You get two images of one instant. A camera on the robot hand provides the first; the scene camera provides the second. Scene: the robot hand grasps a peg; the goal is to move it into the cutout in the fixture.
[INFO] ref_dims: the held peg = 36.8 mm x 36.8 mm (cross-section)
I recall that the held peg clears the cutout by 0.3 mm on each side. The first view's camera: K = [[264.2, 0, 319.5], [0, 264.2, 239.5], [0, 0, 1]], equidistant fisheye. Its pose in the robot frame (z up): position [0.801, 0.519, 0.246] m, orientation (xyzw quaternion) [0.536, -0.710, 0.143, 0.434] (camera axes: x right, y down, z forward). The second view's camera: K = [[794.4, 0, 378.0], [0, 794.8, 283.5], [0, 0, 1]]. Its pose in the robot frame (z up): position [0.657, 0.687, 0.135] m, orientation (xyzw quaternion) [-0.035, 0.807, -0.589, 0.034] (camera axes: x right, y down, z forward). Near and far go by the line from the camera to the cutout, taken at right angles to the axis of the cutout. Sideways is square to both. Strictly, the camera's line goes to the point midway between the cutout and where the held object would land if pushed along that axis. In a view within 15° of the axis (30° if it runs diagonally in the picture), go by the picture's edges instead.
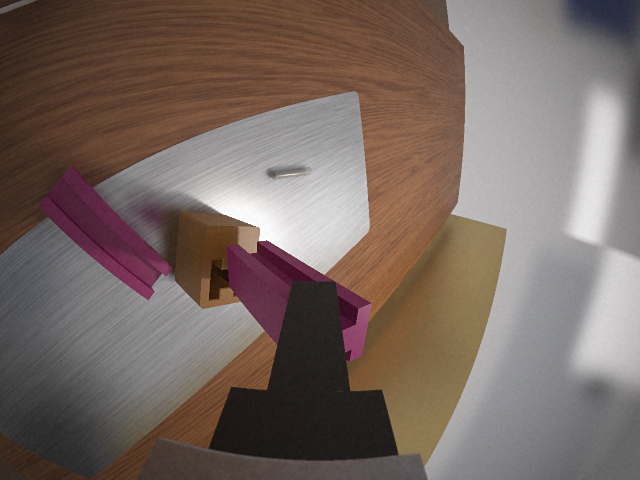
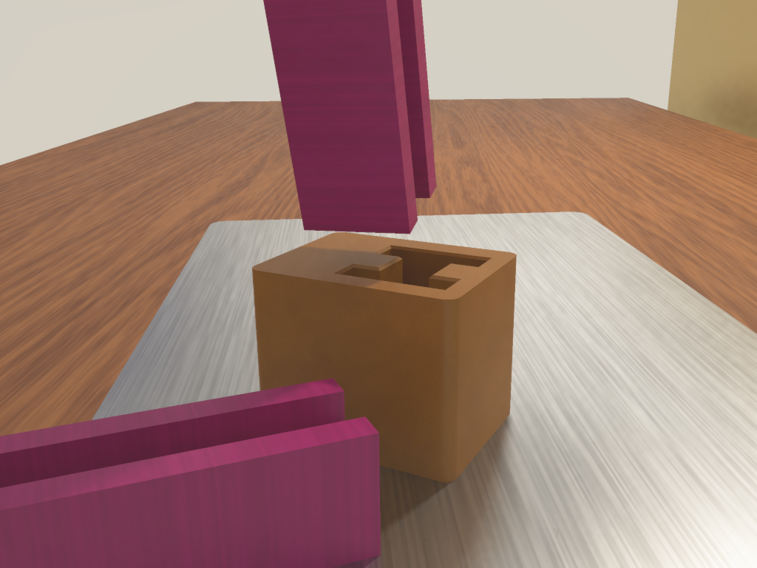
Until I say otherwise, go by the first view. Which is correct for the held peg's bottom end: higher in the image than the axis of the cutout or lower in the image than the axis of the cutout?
higher
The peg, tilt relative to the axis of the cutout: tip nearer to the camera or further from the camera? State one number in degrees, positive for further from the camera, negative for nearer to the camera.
11
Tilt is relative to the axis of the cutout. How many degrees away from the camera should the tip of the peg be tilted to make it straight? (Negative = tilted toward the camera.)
-11°
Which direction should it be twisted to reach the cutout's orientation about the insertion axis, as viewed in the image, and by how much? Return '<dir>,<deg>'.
clockwise,11
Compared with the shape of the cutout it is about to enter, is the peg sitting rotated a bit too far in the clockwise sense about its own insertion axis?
No
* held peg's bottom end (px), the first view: [248, 263]
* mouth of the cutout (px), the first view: [228, 278]
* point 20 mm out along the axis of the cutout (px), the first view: [241, 287]
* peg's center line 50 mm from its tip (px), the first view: [275, 287]
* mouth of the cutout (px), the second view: [415, 265]
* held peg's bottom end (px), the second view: [372, 207]
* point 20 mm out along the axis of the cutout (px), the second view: [415, 206]
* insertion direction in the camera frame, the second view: [0.01, 0.95, 0.30]
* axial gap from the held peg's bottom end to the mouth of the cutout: 16 mm
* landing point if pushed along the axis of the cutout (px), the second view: [373, 253]
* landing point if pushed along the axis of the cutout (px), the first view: [237, 257]
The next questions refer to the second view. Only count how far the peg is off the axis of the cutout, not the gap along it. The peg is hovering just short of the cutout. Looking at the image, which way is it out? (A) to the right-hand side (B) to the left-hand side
B
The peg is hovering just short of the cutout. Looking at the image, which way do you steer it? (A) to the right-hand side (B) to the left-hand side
A
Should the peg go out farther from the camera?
No
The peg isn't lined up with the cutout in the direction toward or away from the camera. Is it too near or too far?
Too far
